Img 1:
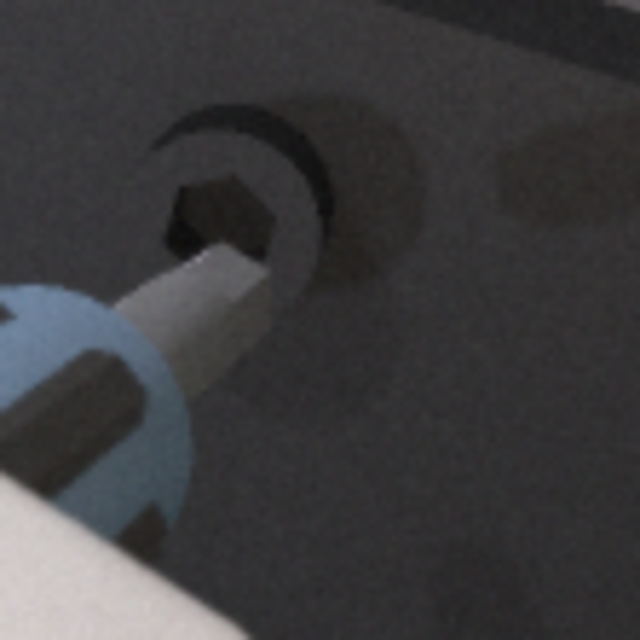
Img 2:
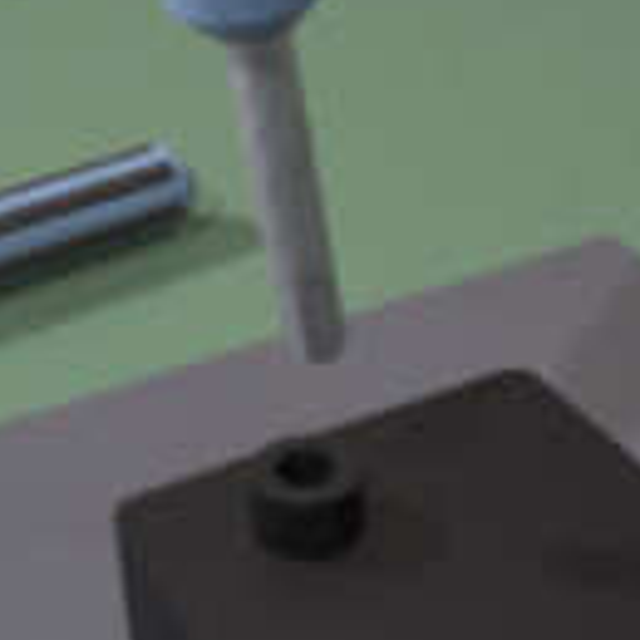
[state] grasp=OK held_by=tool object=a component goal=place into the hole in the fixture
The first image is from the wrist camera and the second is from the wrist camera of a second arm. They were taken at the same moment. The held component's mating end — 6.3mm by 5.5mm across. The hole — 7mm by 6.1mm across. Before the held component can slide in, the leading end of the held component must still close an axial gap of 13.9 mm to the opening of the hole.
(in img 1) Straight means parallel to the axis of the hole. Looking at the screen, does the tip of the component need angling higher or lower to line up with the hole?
Higher
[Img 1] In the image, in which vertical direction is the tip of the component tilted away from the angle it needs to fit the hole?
Down
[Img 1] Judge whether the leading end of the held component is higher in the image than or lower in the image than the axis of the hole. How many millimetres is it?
Lower, 0.5 mm
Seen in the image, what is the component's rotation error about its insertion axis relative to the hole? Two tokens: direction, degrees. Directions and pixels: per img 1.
anticlockwise 17
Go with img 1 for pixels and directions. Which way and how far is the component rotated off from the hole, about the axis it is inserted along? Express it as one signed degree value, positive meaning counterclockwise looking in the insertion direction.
+17°
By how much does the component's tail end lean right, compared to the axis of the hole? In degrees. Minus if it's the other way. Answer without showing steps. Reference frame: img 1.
-6
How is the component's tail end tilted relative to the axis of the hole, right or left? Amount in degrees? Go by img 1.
Left, 6°
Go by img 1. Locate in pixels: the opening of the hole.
(220,230)
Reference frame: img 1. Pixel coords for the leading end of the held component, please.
(224,297)
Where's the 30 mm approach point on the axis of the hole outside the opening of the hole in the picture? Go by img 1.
(148,363)
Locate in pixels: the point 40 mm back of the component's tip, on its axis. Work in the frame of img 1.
(29,450)
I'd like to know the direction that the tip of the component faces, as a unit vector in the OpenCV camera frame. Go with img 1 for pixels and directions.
[0.15, -0.27, 0.95]
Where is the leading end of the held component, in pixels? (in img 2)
(317,350)
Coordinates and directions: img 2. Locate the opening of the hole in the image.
(305,468)
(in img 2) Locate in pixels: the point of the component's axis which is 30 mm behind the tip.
(265,76)
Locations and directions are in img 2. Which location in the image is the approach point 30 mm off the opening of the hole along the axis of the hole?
(292,212)
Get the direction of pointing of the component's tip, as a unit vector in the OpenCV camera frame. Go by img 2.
[0.14, 0.82, 0.56]
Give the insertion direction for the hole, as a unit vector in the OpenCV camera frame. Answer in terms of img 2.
[0.02, 0.84, 0.54]
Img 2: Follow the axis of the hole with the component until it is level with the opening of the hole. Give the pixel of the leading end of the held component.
(322,462)
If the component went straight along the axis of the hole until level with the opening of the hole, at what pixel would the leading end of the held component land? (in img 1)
(253,240)
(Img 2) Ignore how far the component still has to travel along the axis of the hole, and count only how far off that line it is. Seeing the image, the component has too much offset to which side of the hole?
The right
